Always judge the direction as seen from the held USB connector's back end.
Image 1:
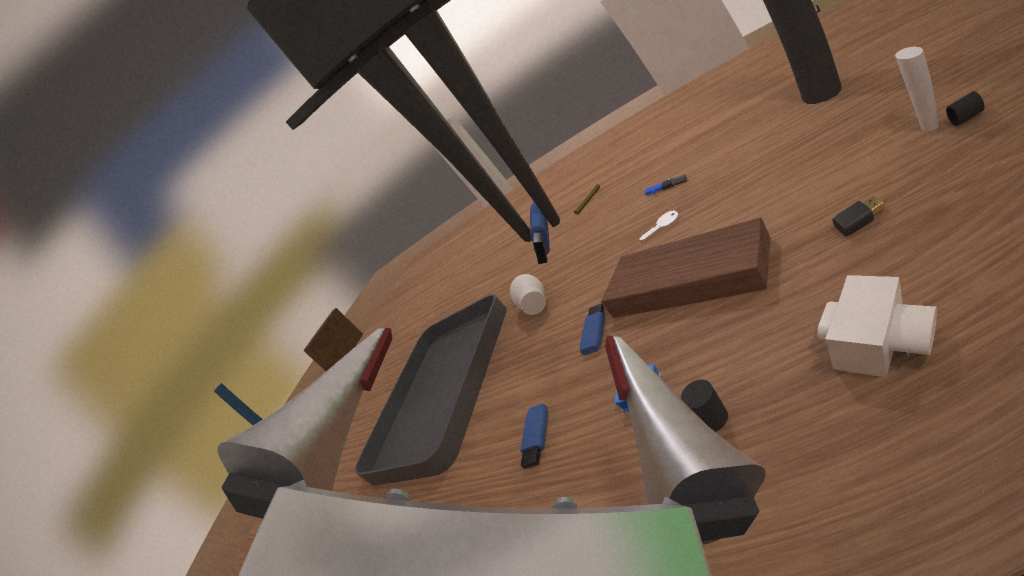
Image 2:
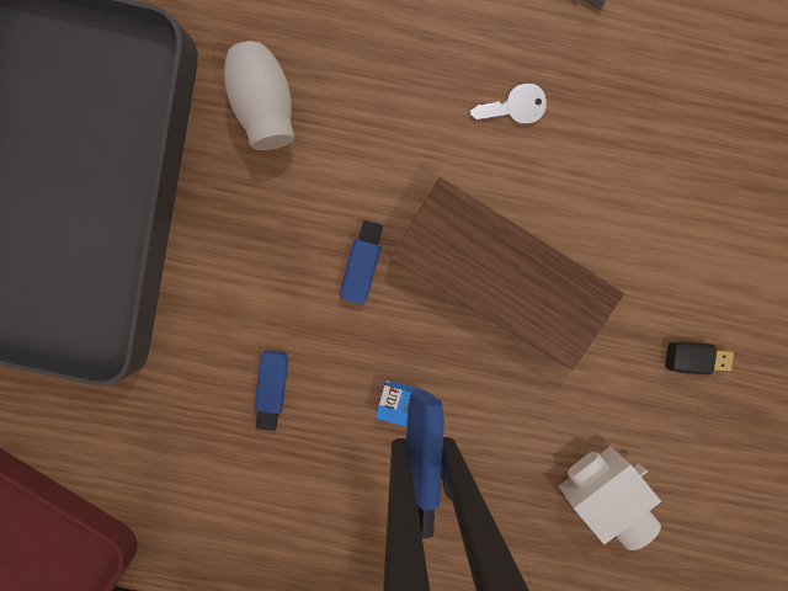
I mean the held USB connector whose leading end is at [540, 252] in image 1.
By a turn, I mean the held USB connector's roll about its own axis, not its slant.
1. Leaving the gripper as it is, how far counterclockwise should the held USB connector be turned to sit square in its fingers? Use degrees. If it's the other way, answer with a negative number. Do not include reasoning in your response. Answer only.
-21
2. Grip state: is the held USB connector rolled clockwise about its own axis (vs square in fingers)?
No
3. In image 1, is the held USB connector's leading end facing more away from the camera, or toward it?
Toward
